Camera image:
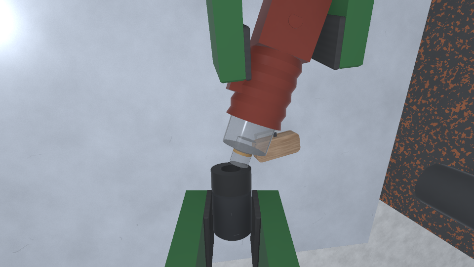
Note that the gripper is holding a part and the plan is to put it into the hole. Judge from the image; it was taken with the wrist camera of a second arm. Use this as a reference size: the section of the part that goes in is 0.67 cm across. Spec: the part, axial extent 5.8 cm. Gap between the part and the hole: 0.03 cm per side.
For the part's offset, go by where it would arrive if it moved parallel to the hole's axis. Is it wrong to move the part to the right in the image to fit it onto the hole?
Yes

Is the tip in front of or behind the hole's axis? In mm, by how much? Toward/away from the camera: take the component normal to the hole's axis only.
0 mm

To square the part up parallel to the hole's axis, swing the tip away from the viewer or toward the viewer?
away

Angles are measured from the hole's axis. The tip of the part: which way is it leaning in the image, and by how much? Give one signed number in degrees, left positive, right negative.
20°

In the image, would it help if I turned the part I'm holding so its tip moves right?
Yes

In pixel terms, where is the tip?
(238, 164)

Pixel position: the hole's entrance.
(230, 168)

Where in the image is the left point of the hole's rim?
(220, 168)

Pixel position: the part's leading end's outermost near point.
(238, 167)

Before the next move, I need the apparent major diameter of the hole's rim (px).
21

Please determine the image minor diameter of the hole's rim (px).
7

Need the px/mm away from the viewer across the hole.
1.0

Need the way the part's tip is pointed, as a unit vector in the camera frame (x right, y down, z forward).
[-0.31, 0.94, 0.15]

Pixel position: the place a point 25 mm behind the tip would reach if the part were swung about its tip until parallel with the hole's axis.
(236, 91)
